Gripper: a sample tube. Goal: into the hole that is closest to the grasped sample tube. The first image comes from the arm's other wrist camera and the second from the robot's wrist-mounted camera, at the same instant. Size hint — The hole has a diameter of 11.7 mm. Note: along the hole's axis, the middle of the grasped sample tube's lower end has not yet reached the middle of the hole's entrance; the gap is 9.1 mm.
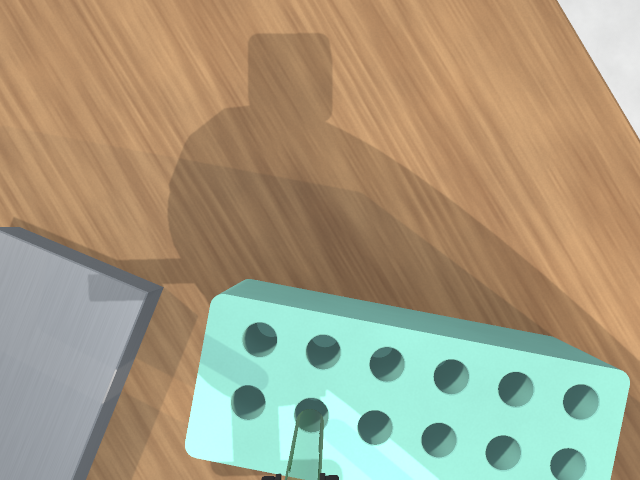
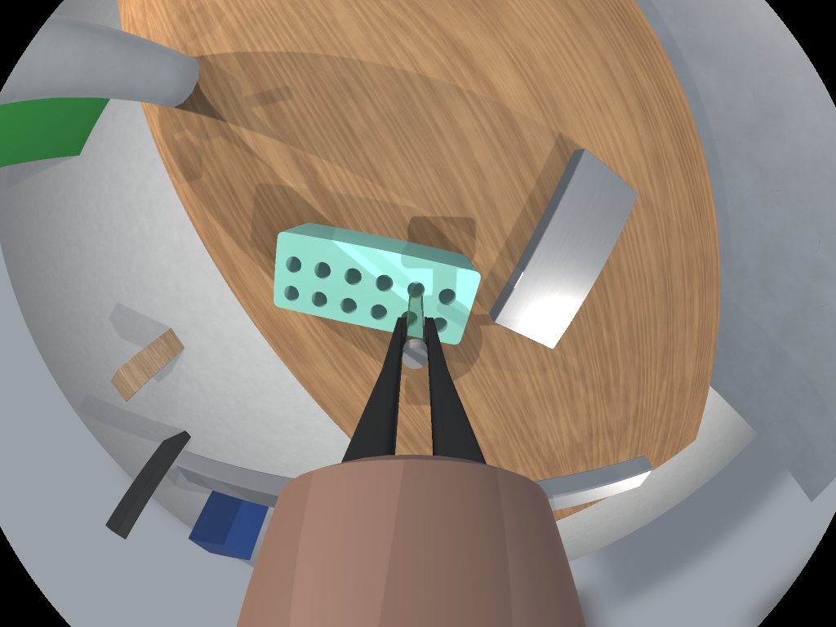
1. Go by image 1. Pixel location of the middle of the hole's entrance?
(311, 415)

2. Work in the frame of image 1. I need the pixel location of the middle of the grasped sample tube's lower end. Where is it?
(310, 421)

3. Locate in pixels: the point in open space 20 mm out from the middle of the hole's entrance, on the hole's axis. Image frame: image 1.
(308, 439)

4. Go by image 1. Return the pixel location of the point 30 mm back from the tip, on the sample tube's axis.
(304, 465)

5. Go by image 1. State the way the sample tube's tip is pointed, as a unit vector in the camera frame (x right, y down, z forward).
[0.03, -0.02, 1.00]

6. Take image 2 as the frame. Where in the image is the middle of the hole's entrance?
(416, 290)

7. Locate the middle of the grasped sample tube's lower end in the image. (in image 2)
(415, 296)

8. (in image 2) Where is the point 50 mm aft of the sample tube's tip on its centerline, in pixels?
(415, 332)

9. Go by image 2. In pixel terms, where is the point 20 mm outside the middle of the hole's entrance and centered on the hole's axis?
(416, 300)

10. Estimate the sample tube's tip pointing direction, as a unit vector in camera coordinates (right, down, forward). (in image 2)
[0.01, -0.39, 0.92]

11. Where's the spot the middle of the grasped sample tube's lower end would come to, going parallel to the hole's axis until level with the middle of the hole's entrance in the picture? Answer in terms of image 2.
(415, 292)

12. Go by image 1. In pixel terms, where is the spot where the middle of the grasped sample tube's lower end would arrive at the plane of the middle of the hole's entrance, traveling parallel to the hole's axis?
(311, 411)

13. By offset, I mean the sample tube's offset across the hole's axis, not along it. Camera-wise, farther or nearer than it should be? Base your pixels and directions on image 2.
Farther

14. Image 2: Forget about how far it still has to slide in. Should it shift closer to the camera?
Yes

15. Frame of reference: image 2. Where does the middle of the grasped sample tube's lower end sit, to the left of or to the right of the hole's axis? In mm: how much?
left, 0.1 mm

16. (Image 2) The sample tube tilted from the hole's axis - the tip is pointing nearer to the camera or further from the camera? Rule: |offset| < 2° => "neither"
neither

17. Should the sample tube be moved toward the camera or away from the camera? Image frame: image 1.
away from the camera

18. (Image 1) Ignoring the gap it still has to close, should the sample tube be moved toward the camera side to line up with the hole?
No
